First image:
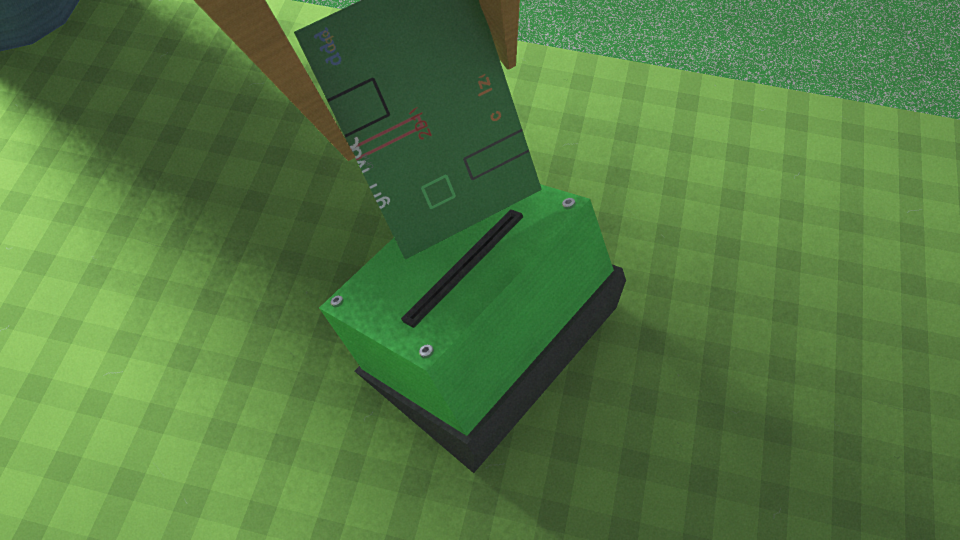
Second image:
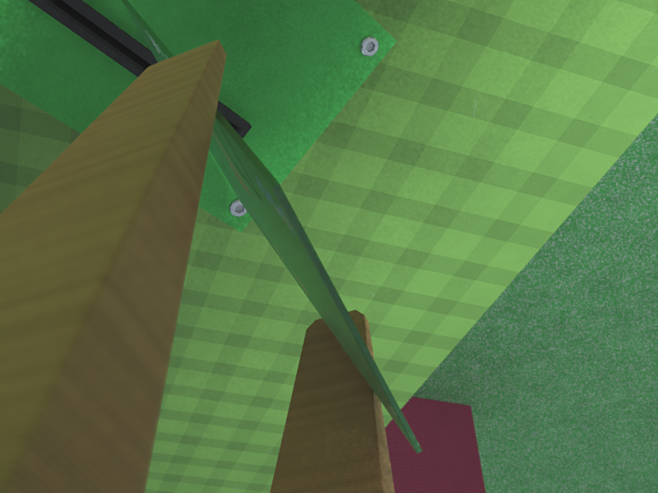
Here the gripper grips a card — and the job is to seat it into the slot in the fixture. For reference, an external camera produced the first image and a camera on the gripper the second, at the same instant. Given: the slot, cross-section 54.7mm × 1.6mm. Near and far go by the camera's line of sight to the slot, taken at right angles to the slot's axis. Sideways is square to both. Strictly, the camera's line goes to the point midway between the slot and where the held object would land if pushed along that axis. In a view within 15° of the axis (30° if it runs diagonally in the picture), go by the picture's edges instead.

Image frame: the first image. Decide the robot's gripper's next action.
Tilt the card's tail end 2.6 deg to the left and 2.2 deg toward the viewer, pivoting on its tip. Roll it 23.4 deg anticlockwise, as seen from its tail end. Move the card 9.5 mm to the left and 4.3 mm toward the viewer. Then slide it straight in.
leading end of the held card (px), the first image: (473, 224)
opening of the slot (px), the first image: (463, 264)
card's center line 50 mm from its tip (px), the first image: (424, 100)
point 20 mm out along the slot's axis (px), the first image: (442, 223)
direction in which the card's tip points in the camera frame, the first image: [0.31, 0.73, 0.61]
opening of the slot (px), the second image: (143, 63)
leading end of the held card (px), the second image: (188, 109)
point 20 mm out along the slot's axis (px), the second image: (159, 91)
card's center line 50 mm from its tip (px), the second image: (266, 214)
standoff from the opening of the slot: 10.7 mm
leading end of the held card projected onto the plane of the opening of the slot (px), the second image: (178, 94)
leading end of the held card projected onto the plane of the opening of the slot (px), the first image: (484, 246)
